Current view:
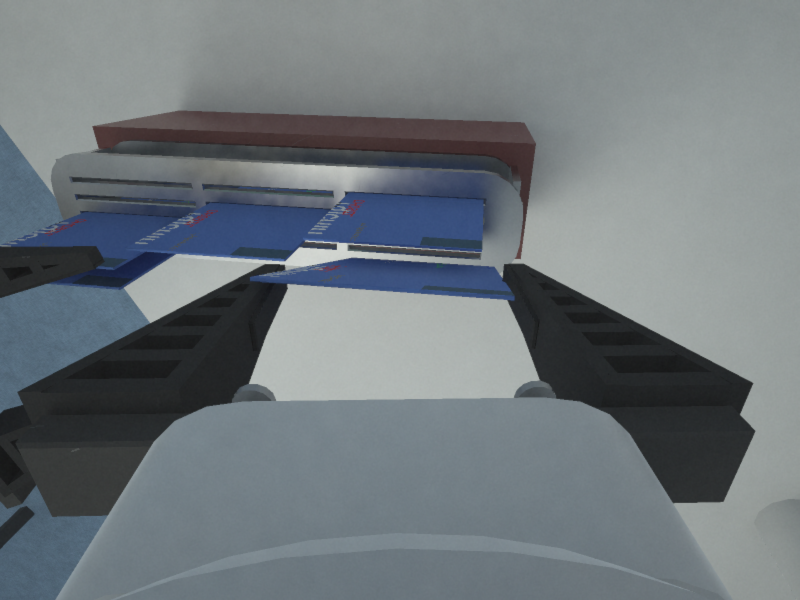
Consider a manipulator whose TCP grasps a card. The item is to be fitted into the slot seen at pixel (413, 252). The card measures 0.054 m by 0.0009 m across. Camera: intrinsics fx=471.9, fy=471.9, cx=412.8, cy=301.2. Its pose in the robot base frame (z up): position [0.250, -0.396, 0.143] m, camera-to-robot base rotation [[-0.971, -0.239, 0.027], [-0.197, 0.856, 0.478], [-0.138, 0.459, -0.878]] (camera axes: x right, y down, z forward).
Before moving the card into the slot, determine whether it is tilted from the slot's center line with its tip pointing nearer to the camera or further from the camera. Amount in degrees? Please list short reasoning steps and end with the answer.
Tip at (422, 263)
50 mm back along its center line: (403, 273)
If it were straight, that would be at (401, 330)
The difference has a component of 49.5 px nearer to the camera
At about 3.11 px/mm, that's 49.5 / 3.11 = 15.9 mm
Its rear end leans asin(15.9 / 50) = 19° that way, so its tip points further from the camera
Final answer: 19° further

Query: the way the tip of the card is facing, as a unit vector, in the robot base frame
[-0.06, 0.33, -0.94]

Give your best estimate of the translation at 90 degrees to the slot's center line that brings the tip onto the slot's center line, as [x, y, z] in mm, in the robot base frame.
[5.2, 3.7, 0.0]

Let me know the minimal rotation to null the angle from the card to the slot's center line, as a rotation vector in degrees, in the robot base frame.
[-19, -3, 0]

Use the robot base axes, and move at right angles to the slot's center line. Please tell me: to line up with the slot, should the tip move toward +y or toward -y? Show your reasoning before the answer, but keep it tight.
Move to the right ≈ -4.8 mm, along [-0.99, 0.10, 0.00]
Move further from the camera ≈ 4.2 mm, along [0.10, 0.99, 0.00]
y: -4.8 × 0.1 + 4.2 × 0.99 = 3.7 mm
Final answer: +y

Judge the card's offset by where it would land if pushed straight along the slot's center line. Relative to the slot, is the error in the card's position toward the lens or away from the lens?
Toward the lens

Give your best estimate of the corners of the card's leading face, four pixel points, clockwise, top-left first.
(356, 257), (490, 266), (490, 268), (356, 259)

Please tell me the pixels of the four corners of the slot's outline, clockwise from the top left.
(350, 245), (478, 254), (478, 258), (350, 249)

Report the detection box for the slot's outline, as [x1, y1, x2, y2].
[350, 245, 478, 258]

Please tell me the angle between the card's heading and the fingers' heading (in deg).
21

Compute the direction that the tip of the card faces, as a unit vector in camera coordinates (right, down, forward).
[0.12, -0.14, 0.98]

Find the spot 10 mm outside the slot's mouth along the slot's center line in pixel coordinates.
(409, 261)

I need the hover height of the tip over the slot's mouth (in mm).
17.1

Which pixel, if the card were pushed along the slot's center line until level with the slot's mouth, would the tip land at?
(427, 246)

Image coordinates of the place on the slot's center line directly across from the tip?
(407, 268)

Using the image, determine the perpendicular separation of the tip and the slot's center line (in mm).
6.4

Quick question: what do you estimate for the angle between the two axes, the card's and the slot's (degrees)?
19
